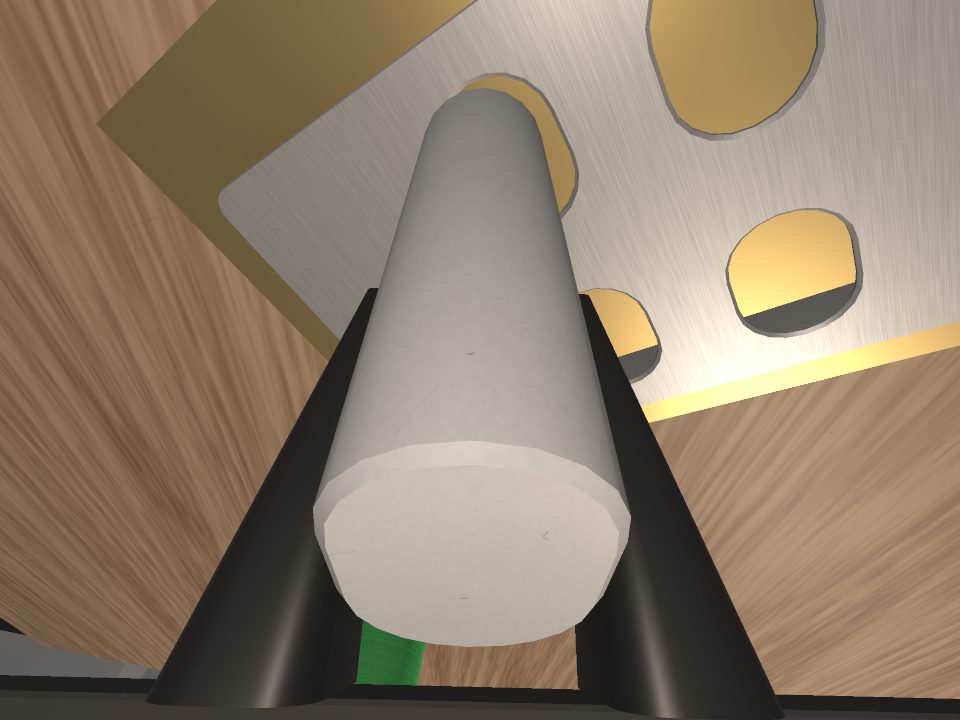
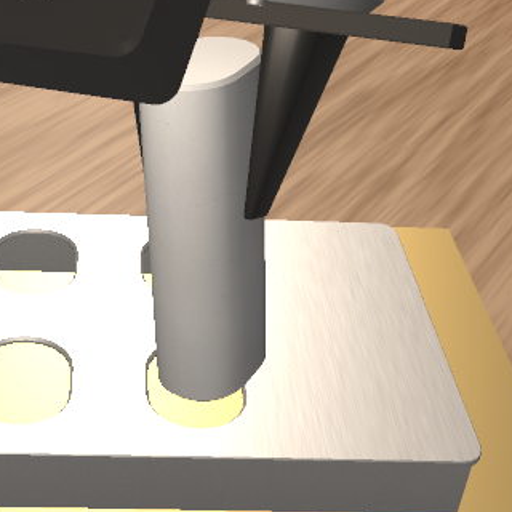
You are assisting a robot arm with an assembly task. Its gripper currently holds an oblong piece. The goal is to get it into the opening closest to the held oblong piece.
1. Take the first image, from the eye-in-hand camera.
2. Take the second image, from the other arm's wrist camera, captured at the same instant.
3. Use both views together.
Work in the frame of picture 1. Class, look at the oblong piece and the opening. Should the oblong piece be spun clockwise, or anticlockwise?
anticlockwise
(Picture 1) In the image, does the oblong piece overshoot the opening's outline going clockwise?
Yes.
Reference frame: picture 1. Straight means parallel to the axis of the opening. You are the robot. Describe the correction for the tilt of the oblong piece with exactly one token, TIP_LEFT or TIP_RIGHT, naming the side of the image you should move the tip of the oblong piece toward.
TIP_RIGHT
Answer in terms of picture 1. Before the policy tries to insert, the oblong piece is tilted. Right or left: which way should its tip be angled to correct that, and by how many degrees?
Right, 7.4 degrees
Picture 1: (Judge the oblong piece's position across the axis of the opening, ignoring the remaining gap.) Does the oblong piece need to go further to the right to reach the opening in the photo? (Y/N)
Y
